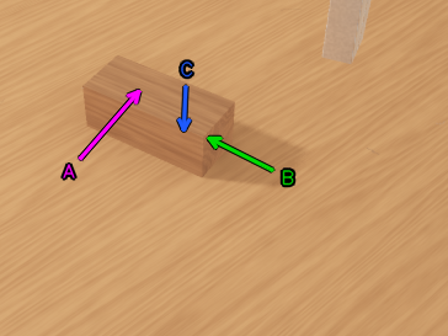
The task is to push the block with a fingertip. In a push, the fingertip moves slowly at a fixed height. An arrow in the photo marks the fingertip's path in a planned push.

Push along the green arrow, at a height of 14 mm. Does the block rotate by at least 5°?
No.
